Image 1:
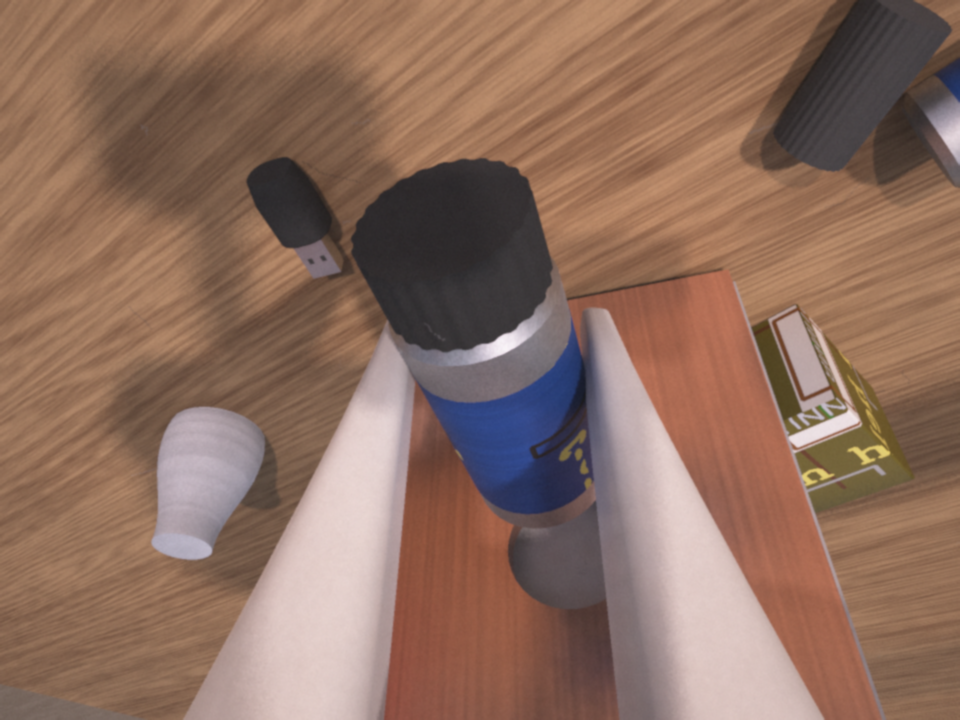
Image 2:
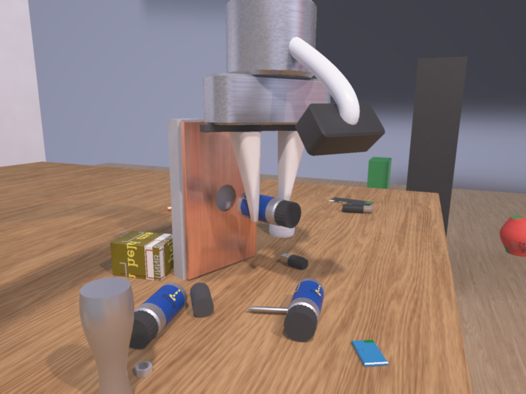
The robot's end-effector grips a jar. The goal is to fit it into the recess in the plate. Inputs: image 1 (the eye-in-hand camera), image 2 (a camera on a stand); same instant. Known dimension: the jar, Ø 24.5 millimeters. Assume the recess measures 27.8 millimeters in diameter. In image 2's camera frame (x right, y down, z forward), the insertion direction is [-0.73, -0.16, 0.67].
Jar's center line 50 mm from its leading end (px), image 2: [283, 213]
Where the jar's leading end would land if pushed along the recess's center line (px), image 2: [226, 199]
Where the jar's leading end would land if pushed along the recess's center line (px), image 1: [570, 538]
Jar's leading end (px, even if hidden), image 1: [544, 472]
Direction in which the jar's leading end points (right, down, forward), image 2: [-0.73, -0.15, 0.67]
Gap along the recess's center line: 27 mm
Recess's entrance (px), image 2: [226, 198]

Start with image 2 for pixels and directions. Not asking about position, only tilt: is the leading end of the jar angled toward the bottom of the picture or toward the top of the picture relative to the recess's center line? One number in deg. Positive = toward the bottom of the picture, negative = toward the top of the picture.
0
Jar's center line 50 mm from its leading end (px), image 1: [465, 279]
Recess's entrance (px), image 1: [570, 544]
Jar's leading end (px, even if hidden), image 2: [244, 203]
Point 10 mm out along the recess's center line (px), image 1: [561, 522]
